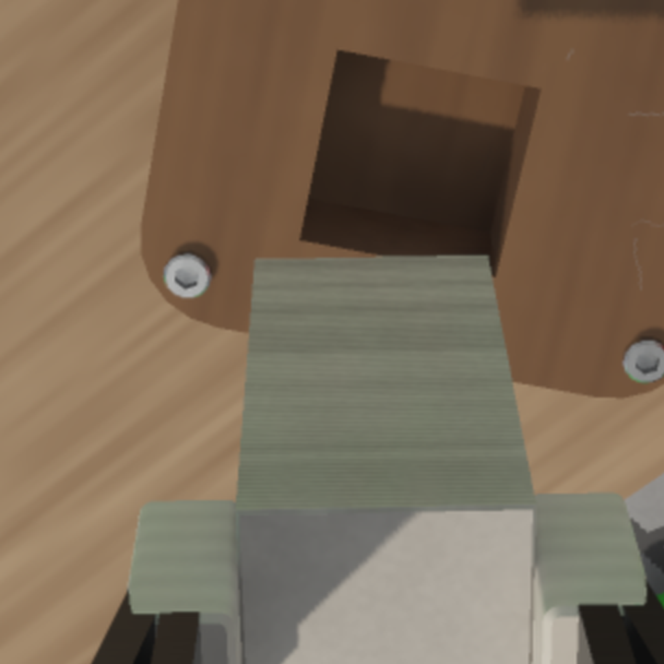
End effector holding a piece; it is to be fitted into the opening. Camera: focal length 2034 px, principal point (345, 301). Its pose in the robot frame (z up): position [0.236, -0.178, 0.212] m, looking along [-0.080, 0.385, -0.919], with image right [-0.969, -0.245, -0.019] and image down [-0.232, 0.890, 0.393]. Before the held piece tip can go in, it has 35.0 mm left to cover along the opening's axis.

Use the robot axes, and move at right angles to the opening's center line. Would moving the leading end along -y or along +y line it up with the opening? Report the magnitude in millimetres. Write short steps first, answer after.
Move right ≈ 4.5 mm, along [-0.96, -0.27, 0.00]
Move to the far side ≈ -5.1 mm, along [-0.27, 0.96, 0.00]
y: 4.5 × -0.27 + -5.1 × 0.96 = -6.1 mm
=> 6.1 mm -y
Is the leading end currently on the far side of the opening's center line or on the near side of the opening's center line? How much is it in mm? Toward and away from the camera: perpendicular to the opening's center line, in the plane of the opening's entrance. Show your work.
Leading end at (372, 361), opening at (418, 165)
Gap along the axis ≈ 35.0 mm
Pushed straight in, it lands at (374, 214)
Its miss has a component of 48.2 px to the far side
Scale that way ≈ 9.42 px/mm
Offset = 48.2 / 9.42 = 5.1 mm
=> 5.1 mm to the far side
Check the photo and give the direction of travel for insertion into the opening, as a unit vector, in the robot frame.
[0.00, 0.00, -1.00]
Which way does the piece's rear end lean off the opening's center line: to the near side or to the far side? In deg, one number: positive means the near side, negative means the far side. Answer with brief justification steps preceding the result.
If it were straight, the piece would be seen about 25° from end-on
It's seen about 25° from end-on
Its rear end leans 25 - 25 = 0°
=> 0
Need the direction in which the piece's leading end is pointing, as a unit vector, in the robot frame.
[0.03, 0.00, -1.00]
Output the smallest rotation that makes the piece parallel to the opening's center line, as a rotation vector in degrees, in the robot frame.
[0, 2, 0]
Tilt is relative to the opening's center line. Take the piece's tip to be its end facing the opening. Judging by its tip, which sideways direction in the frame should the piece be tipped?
Right
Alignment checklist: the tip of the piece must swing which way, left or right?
right
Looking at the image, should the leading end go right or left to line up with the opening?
Right
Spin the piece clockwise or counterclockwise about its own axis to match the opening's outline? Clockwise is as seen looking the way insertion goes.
Clockwise
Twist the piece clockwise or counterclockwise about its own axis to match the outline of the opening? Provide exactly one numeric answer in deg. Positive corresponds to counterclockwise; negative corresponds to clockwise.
-12
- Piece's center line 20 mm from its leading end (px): (378, 474)
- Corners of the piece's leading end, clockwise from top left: (254, 258), (487, 253), (484, 459), (262, 463)
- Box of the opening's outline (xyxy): [299, 49, 541, 277]
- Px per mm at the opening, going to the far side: 9.5
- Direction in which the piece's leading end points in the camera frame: [-0.01, -0.40, 0.92]
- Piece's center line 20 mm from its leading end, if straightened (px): (370, 472)
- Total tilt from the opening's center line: 2 degrees
